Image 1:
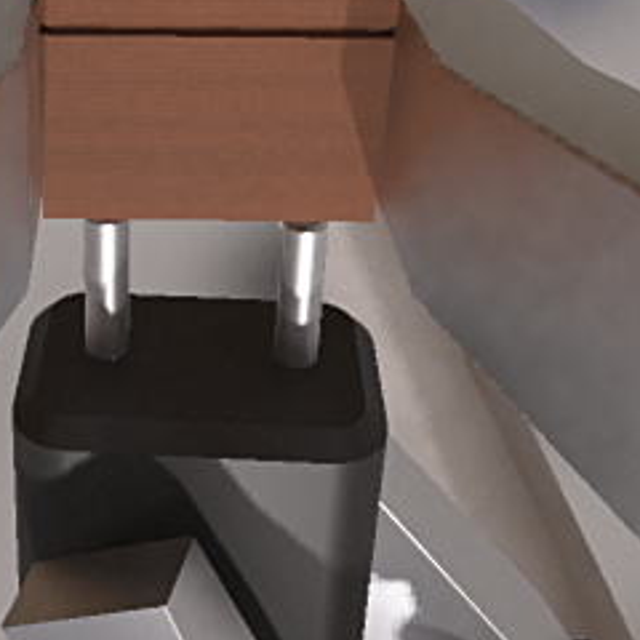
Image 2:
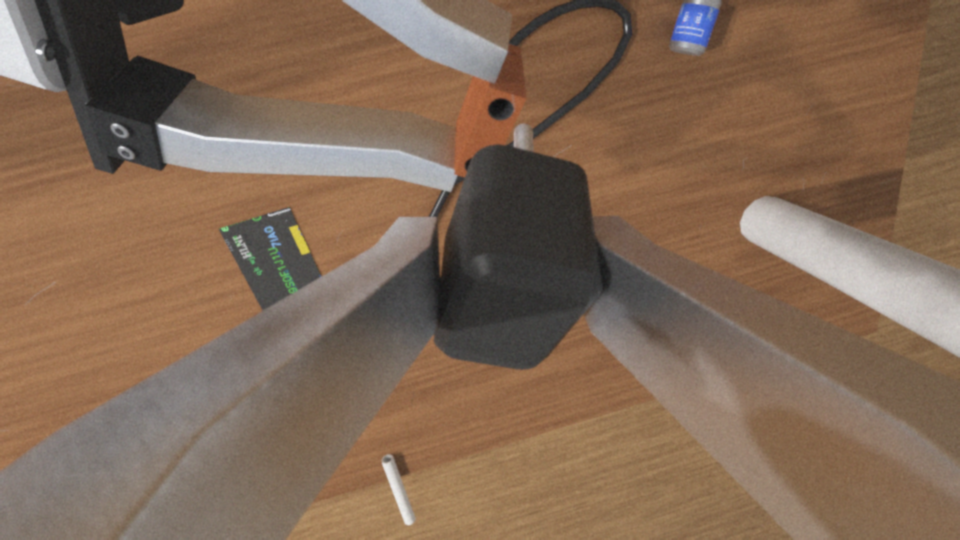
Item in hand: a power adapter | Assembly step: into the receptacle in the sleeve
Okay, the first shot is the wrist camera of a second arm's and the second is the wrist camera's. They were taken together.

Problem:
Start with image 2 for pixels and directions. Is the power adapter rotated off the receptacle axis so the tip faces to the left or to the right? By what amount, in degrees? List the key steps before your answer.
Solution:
Tip at [510, 160]
30 mm back along its center line: [510, 251]
If it were straight, that would be at [516, 252]
The difference has a component of 6.4 px to the left
At about 4.63 px/mm, that's 6.4 / 4.63 = 1.4 mm
Its back end leans asin(1.4 / 30) = 3° that way, so its tip points to the right
So: 3 degrees right
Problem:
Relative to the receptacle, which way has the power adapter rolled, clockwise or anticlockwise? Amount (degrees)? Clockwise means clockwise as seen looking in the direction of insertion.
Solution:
3 degrees anticlockwise
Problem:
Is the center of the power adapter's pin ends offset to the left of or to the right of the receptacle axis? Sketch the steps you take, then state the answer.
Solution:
Tip at [510, 160], receptacle at [487, 139]
Gap along the axis ≈ 6.3 mm
Pushed straight in, it lands at [509, 143]
Its miss has a component of 21.7 px to the right
Scale that way ≈ 3.87 px/mm
Offset = 21.7 / 3.87 = 5.6 mm
So: Right
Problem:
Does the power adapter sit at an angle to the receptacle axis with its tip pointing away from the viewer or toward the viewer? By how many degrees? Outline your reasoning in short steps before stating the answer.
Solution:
If it were straight, the power adapter would be seen about 41° from end-on
It's seen about 40° from end-on
Its back end leans 41 - 40 = 1° toward the viewer, so its tip points away from the viewer
So: 1 degree away
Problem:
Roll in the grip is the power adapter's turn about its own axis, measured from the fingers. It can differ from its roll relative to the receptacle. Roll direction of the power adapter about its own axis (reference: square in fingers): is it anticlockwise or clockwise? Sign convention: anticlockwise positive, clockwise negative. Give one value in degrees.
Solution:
-16
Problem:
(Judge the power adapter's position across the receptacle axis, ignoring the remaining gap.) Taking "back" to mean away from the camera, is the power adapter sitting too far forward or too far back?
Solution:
too far back
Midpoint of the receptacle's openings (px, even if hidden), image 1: [206, 190]
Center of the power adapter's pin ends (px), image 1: [206, 213]
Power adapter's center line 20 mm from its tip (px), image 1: [199, 382]
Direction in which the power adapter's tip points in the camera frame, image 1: [0.01, -0.90, -0.44]
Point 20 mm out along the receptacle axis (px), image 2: [489, 194]
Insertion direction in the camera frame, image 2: [-0.01, -0.80, 0.60]
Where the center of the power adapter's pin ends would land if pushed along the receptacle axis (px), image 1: [208, 156]
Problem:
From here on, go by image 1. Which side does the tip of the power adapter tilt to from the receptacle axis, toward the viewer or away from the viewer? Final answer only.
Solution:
Away
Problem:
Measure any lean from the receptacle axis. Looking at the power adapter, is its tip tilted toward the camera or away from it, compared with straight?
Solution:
away
